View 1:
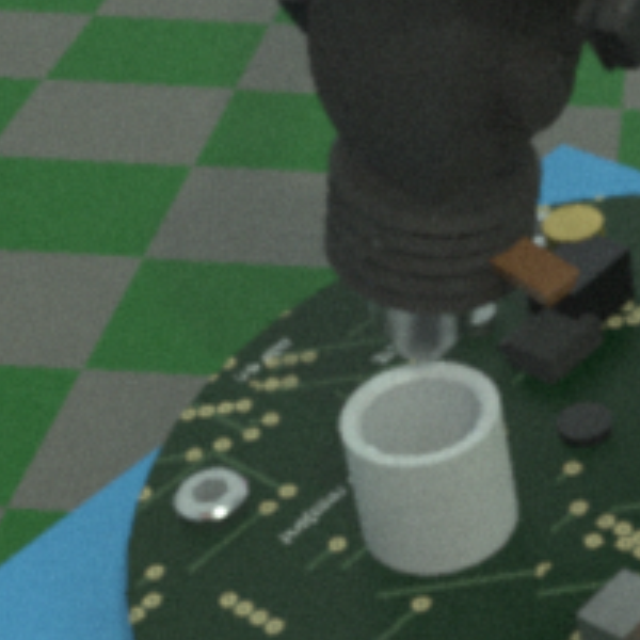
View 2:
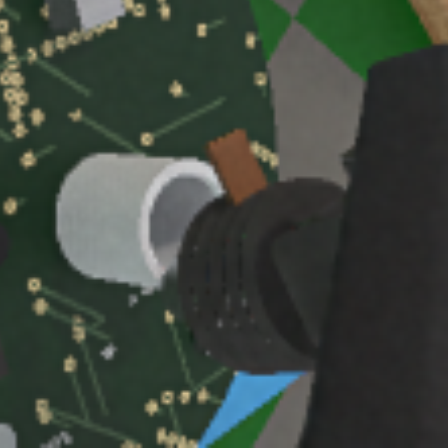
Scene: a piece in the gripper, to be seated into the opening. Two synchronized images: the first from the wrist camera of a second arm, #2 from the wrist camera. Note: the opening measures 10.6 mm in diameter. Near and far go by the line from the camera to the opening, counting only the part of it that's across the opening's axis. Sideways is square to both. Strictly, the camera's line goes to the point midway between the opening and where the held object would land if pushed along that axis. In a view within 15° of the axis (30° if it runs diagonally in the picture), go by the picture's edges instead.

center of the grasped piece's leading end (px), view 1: (420, 340)
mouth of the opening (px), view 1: (420, 412)
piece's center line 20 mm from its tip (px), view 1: (436, 164)
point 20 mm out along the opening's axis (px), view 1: (383, 222)
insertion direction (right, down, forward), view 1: [0.11, 0.84, 0.53]
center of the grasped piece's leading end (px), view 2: (180, 291)
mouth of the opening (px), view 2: (188, 225)
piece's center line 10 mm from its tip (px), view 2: (246, 283)
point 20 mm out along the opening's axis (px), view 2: (348, 239)
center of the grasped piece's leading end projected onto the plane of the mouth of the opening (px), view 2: (164, 288)
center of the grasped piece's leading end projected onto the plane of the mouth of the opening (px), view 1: (423, 360)
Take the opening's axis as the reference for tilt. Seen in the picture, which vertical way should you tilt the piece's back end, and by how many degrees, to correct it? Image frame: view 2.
Down, 10°
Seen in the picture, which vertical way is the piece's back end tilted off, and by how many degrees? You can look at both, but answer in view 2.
Up, 10°
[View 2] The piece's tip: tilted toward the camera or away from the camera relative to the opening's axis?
away
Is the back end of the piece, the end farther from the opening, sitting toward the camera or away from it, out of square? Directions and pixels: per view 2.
Toward the camera
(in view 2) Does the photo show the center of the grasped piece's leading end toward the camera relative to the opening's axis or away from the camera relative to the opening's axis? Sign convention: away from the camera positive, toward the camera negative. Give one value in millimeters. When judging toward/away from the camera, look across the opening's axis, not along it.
-2
